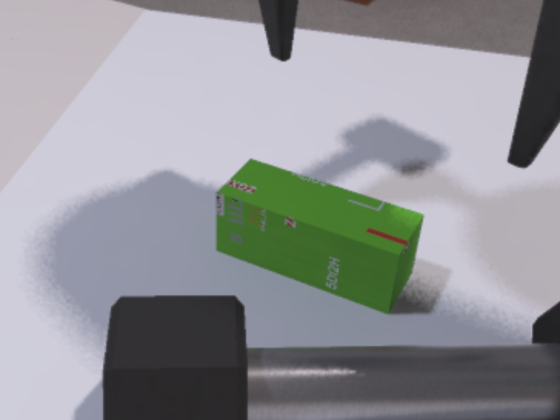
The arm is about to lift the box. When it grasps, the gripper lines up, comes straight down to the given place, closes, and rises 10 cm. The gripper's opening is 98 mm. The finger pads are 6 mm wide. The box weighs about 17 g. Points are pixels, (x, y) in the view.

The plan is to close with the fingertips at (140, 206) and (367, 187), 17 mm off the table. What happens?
It slips out as the fingers close.
